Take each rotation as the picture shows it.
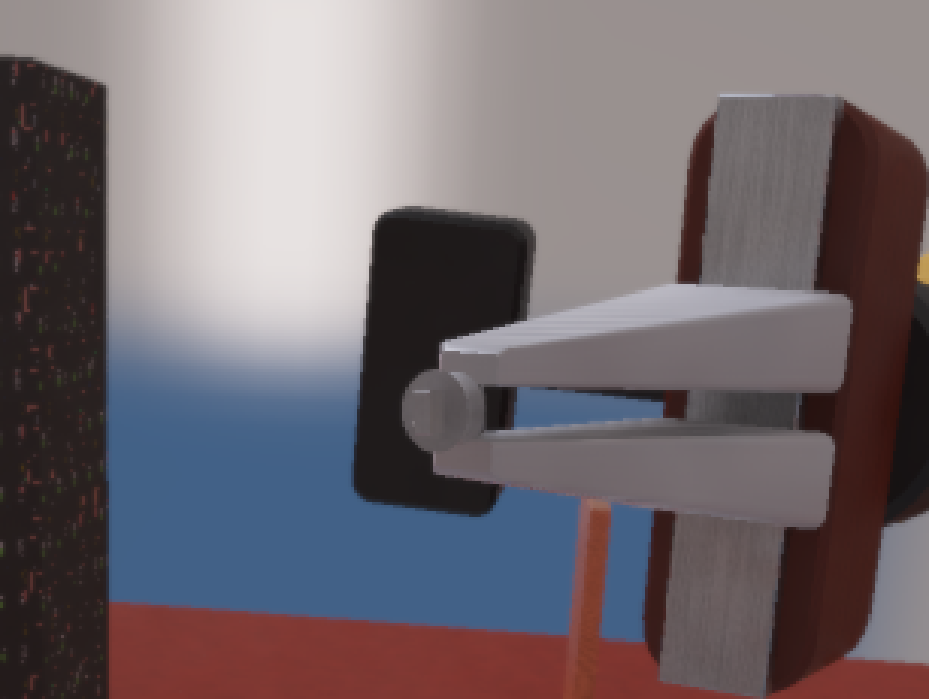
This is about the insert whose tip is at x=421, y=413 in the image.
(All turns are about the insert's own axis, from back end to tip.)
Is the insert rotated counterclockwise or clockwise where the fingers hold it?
Counterclockwise
